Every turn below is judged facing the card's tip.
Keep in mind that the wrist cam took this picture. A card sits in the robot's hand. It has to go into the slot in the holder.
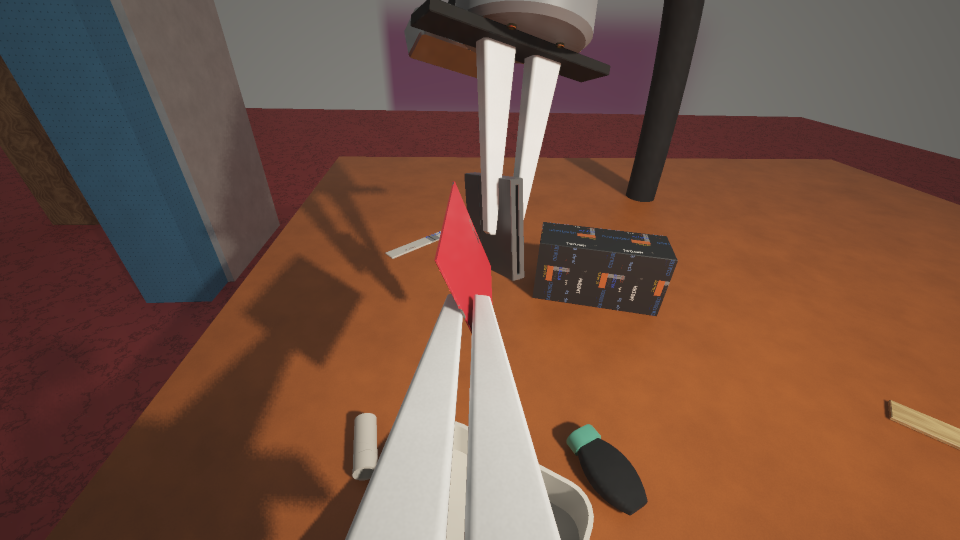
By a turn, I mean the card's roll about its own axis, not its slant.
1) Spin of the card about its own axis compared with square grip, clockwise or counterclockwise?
clockwise
